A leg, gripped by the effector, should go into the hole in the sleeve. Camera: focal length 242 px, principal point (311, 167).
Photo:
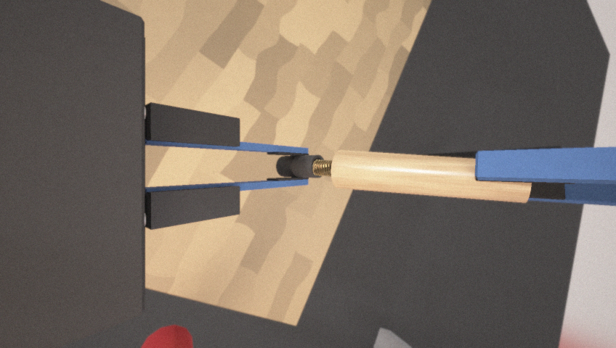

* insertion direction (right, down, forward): [-0.78, 0.00, 0.63]
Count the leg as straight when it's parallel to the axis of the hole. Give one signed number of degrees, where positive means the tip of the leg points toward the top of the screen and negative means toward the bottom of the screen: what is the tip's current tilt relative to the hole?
3
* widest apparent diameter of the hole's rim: 18 px
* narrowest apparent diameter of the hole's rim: 11 px
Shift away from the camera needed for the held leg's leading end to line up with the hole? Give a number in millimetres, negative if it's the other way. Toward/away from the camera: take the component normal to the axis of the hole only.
+5.6
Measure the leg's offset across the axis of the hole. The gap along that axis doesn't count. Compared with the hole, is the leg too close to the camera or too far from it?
Too close
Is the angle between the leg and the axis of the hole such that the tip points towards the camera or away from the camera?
towards
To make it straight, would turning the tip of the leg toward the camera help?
No
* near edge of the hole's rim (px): (312, 166)
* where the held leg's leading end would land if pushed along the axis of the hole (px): (313, 167)
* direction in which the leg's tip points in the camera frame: [-0.86, -0.06, 0.51]
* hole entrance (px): (318, 166)
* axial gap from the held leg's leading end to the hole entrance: 2.4 mm
